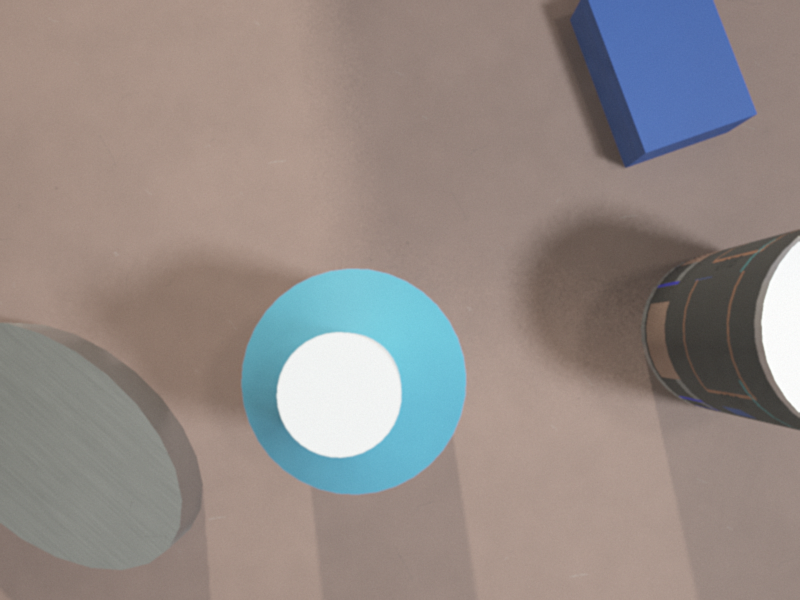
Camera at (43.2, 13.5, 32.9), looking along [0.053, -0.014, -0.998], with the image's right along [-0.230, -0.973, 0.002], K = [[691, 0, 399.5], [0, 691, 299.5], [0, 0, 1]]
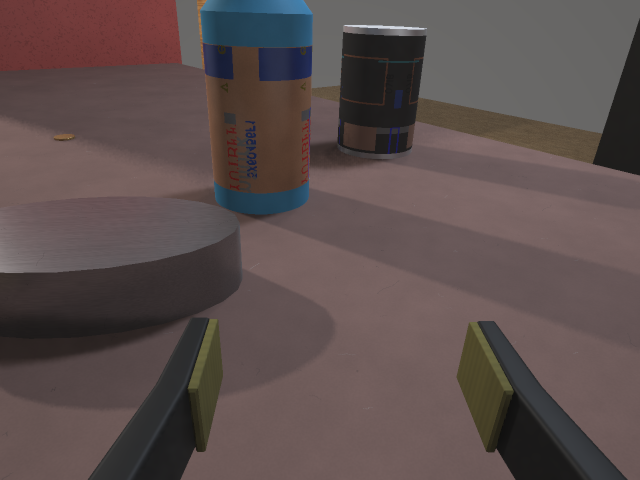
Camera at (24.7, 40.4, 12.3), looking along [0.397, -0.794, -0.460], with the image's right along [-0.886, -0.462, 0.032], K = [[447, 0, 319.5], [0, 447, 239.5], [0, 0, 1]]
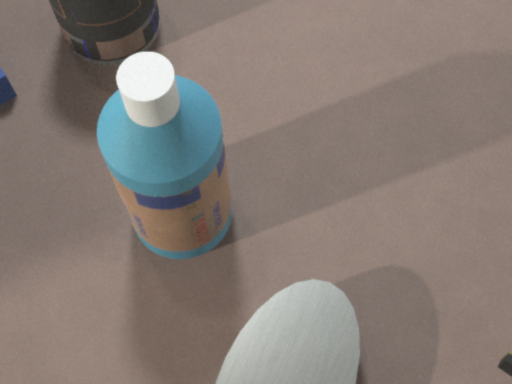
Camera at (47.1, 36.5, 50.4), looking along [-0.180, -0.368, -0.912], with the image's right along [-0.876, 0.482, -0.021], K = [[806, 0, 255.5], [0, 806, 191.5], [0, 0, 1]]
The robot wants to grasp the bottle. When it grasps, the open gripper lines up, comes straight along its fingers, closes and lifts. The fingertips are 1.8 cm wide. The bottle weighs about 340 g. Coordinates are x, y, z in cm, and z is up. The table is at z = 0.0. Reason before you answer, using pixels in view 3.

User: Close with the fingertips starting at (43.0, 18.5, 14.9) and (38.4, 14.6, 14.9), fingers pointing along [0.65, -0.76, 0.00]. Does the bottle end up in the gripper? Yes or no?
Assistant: Open fingertips: (169, 158) and (213, 61)
Their height above the table: 14.9 cm
Way in: clear.
Between the pads: nothing. They close 0.4 cm short of it.
Answer: No
